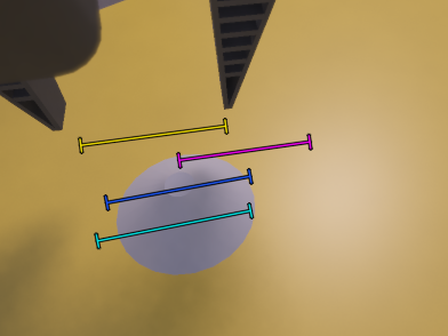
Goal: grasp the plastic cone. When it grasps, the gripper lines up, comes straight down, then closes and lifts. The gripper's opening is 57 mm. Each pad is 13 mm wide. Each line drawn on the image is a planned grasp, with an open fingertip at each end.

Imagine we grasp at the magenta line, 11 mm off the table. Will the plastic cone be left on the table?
Yes
